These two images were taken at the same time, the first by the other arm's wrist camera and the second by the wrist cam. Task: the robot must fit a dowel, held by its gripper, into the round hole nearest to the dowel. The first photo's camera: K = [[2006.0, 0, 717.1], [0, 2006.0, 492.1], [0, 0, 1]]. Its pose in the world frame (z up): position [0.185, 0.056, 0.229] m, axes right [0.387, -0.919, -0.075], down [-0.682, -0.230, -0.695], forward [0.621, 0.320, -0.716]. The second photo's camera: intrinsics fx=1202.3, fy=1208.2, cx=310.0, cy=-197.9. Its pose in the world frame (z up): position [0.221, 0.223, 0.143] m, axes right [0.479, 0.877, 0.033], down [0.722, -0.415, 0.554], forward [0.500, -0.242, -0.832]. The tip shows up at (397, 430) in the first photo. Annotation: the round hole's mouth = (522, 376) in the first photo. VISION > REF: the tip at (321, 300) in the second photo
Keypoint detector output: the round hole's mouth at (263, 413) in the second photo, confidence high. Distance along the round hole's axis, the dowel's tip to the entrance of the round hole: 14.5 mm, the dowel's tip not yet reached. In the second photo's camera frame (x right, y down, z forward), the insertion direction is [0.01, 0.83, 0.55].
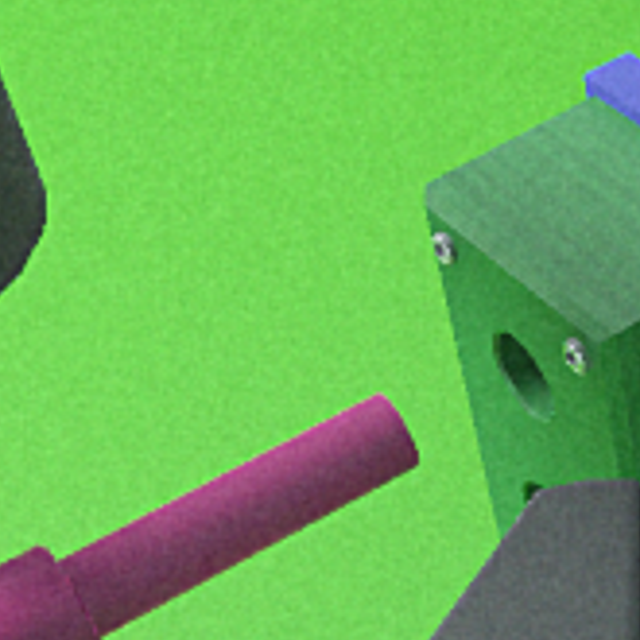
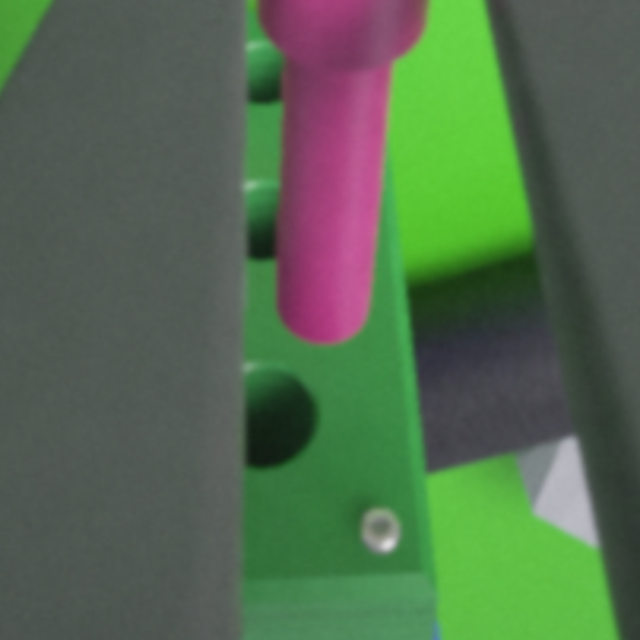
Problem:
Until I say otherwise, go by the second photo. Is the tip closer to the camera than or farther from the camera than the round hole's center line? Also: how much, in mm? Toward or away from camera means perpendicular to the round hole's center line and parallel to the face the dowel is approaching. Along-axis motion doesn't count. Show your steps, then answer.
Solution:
The second photo: tip at (321, 300), round hole at (263, 413)
The first photo: tip at (397, 430), round hole at (522, 376)
Let g be the gap along the axis, d the offset away from the second photo's camera, and s the offset to the right in the second photo
s ≈ 6.9 mm
In the second photo it looks 10.3 mm out along the axis: 0.49 g + 0.87 d - 0.04 s = 10.3
In the first photo it looks 16.3 mm out along the axis: 0.94 g + 0.24 d + 0.25 s = 16.3
Solving: g = 14.5 mm, d = 4.0 mm
Final answer: 4.0 mm farther
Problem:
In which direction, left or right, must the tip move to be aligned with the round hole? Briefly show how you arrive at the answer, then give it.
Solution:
Tip at (321, 300), round hole at (263, 413)
Gap along the axis ≈ 14.5 mm
Pushed straight in, it lands at (323, 377)
Its miss has a component of 60.5 px right
Scale that way ≈ 8.81 px/mm
Offset = 60.5 / 8.81 = 6.9 mm
Final answer: left
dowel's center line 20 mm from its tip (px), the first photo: (249, 508)
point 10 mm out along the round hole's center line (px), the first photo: (453, 416)
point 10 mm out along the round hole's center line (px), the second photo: (260, 362)
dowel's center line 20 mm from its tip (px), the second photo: (330, 177)
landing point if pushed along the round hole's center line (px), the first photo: (495, 373)
